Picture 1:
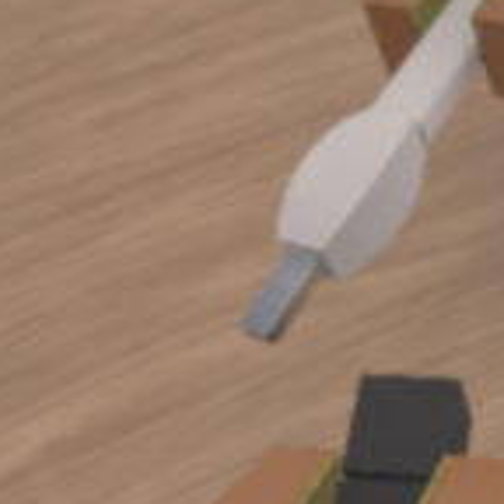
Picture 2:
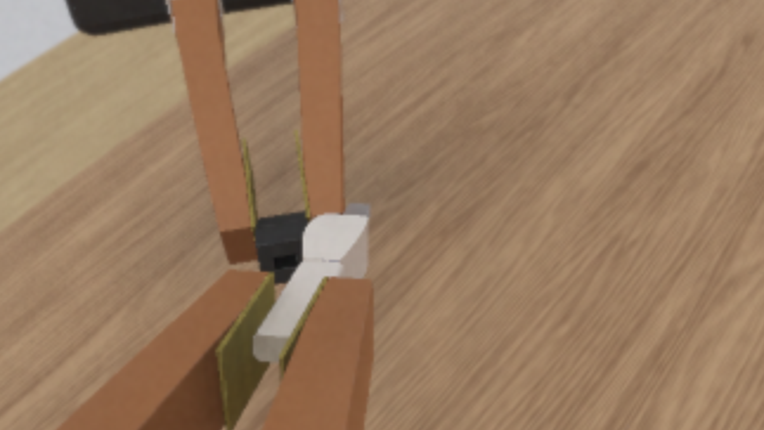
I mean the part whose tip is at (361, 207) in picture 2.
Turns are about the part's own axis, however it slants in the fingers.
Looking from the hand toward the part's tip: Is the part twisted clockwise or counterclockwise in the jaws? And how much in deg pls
0.0°
